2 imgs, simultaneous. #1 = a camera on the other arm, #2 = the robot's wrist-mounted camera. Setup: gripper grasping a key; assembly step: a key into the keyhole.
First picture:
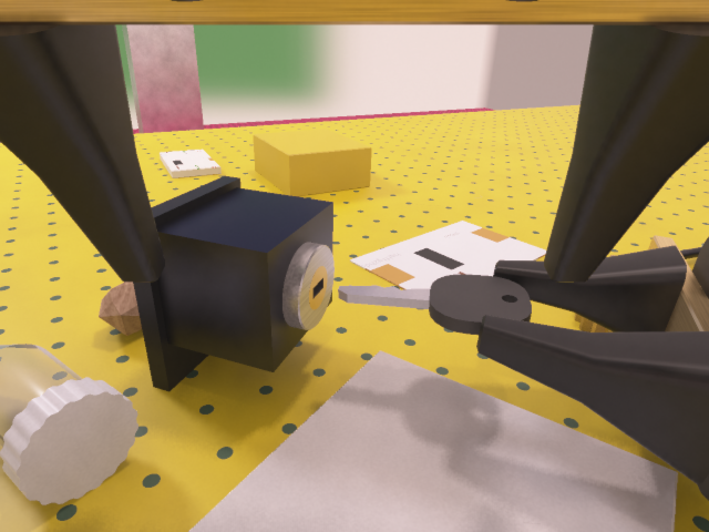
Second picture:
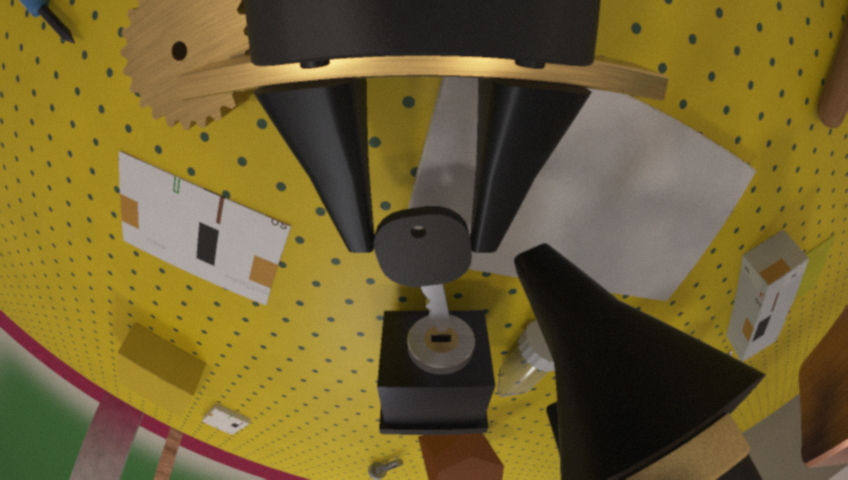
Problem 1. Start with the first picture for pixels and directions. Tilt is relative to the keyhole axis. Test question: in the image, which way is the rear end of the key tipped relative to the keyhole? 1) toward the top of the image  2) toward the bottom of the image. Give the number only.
1

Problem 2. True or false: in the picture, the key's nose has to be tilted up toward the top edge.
True

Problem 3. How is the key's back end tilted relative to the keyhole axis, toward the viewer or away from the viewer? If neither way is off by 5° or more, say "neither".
Away

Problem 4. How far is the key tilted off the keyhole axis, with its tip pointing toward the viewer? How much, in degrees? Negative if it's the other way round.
+7

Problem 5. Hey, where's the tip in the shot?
(338, 292)

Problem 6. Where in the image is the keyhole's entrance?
(318, 287)

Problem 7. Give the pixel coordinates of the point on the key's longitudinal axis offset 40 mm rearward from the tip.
(489, 303)

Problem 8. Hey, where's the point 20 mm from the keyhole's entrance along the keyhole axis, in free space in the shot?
(387, 302)

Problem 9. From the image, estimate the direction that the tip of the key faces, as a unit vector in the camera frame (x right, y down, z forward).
[-0.98, -0.07, 0.17]

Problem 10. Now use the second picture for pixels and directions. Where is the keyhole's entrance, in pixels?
(441, 338)

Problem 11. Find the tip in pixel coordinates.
(442, 328)

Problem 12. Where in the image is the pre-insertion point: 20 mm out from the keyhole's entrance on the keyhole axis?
(443, 301)

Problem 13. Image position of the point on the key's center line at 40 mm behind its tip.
(421, 241)

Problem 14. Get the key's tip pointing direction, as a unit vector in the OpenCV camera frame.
[0.17, 0.74, 0.64]

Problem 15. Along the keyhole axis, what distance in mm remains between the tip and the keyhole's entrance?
6.2 mm

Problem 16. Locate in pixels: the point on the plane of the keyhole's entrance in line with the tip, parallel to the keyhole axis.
(441, 338)

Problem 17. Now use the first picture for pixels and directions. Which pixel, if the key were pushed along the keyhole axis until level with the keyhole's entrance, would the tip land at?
(318, 287)
